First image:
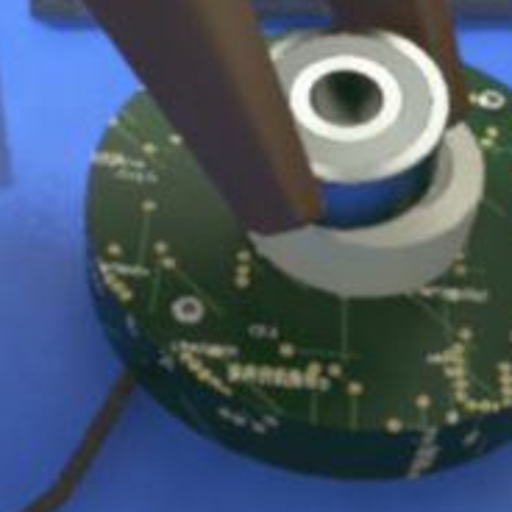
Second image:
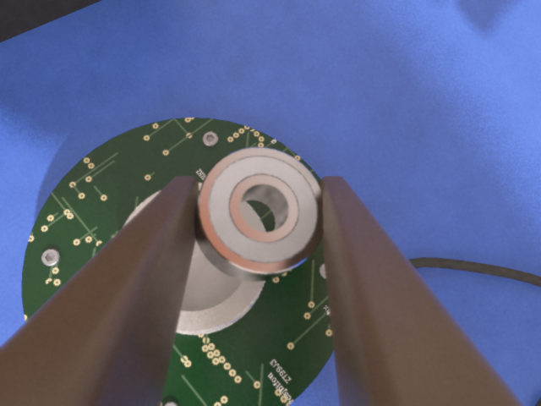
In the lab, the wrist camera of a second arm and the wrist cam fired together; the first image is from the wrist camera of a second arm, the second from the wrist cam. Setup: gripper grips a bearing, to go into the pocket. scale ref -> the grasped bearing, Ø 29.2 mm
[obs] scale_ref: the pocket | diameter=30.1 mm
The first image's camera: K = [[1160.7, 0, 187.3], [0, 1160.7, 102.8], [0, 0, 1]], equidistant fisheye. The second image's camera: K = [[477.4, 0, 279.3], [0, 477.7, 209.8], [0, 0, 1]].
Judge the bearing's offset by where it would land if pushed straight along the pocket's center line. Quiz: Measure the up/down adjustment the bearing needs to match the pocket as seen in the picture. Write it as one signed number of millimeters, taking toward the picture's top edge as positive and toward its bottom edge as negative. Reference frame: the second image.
-5.3 mm
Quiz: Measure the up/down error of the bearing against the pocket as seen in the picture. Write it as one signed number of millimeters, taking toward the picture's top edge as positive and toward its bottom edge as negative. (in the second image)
+5.3 mm
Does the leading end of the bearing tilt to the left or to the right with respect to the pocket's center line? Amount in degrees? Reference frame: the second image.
Left, 10 degrees
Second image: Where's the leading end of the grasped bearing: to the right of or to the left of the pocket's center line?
Right
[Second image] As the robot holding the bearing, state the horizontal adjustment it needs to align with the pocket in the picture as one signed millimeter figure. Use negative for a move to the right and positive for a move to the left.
+15.5 mm
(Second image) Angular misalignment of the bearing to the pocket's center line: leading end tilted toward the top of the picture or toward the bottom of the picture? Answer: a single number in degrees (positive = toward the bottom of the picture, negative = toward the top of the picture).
0
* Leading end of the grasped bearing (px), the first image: [343, 149]
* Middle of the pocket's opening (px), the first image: [366, 152]
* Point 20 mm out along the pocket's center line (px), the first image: [386, 61]
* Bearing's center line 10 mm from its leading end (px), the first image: [345, 106]
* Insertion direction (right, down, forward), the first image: [-0.06, 0.74, 0.67]
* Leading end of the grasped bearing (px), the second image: [253, 221]
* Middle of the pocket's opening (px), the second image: [193, 253]
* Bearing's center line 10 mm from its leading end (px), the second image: [262, 210]
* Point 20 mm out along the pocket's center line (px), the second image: [185, 236]
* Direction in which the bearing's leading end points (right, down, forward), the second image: [-0.26, 0.28, 0.92]
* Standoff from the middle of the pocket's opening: 14.6 mm
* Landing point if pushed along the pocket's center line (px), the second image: [251, 235]
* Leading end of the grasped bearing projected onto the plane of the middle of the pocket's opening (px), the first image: [329, 215]
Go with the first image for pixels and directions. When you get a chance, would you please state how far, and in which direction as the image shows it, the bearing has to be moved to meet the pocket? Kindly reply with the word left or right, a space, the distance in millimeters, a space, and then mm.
right 3.7 mm
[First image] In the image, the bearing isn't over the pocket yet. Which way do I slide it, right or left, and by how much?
Right, 3.7 mm
